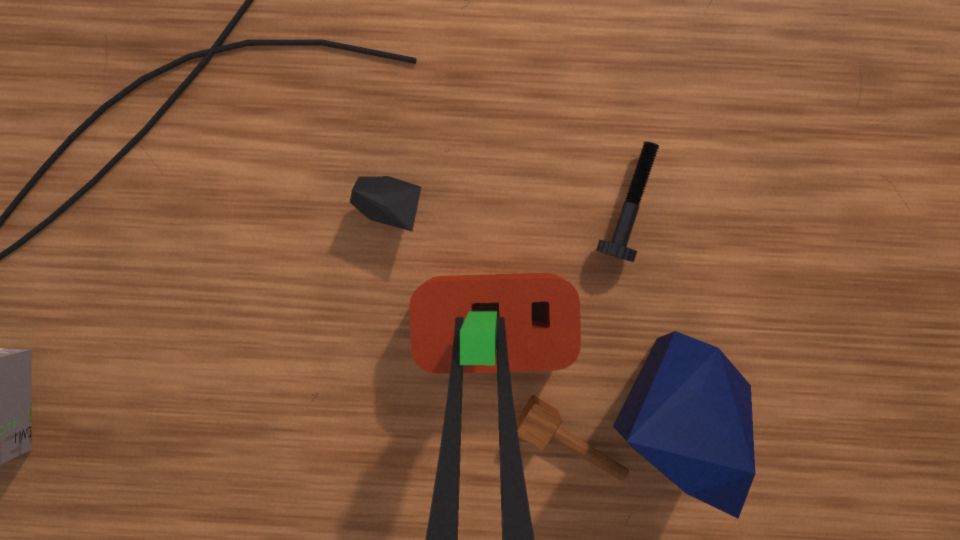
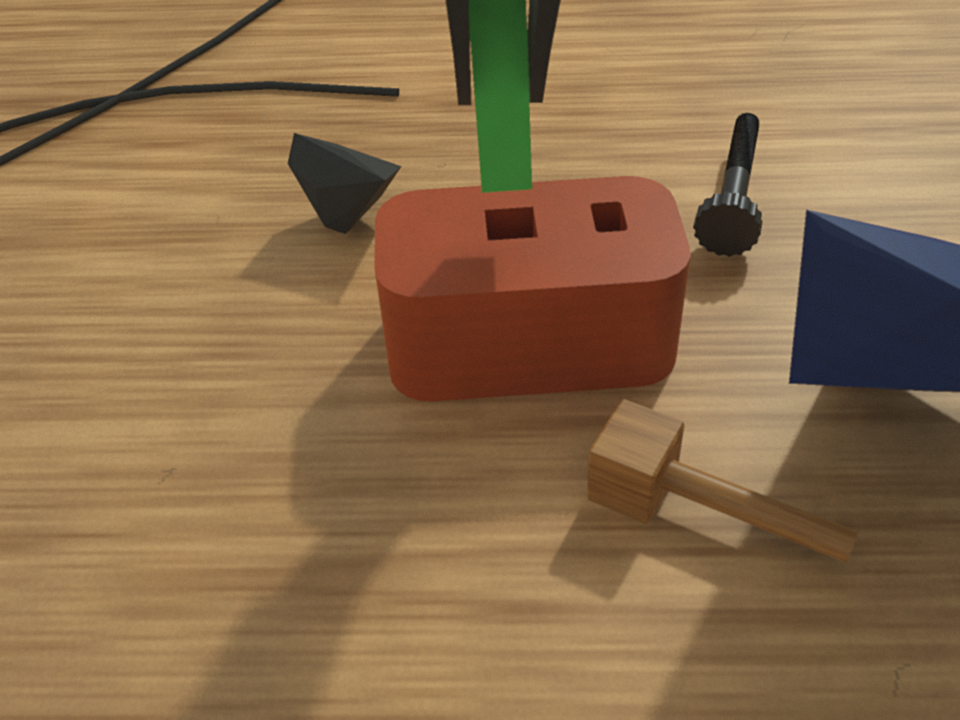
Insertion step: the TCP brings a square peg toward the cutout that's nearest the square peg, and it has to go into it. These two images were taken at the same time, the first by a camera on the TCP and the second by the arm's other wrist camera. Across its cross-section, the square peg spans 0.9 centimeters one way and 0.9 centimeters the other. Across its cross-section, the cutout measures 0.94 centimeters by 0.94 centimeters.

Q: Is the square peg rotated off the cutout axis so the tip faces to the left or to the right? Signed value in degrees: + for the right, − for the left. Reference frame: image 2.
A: 1
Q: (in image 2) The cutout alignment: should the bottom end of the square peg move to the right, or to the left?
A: Right
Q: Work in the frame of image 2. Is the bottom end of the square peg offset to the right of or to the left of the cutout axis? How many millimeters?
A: Left, 0.7 mm
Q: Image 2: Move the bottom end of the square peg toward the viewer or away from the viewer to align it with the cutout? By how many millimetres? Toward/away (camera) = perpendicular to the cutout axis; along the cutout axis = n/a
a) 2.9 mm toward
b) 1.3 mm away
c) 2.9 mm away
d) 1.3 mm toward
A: b
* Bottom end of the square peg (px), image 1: x=483, y=325
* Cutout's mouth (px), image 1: x=485, y=316
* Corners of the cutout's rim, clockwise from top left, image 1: x=471, y=303, x=499, y=302, x=499, y=330, x=472, y=330
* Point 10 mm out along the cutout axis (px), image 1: x=485, y=320
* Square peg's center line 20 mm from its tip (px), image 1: x=480, y=335
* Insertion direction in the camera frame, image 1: [0.02, -0.06, 1.00]
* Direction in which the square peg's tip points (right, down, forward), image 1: [0.04, -0.05, 1.00]
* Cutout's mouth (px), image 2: x=510, y=223
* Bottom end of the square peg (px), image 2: x=505, y=176
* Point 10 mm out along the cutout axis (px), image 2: x=509, y=179
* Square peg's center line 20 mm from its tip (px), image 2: x=500, y=77
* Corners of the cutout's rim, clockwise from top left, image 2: x=484, y=209, x=533, y=206, x=538, y=237, x=487, y=240
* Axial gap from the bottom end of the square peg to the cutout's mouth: 11.8 mm
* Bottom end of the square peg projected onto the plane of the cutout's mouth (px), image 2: x=507, y=227
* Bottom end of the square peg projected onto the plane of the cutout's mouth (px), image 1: x=483, y=320
